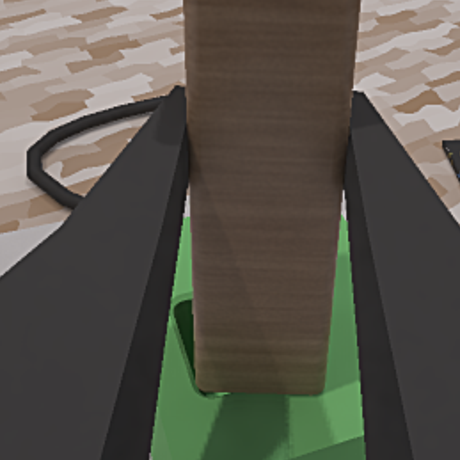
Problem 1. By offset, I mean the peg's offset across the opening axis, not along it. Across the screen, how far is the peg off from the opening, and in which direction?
3 mm to the right
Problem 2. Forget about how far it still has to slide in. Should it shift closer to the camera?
No
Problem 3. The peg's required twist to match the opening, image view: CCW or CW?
CCW
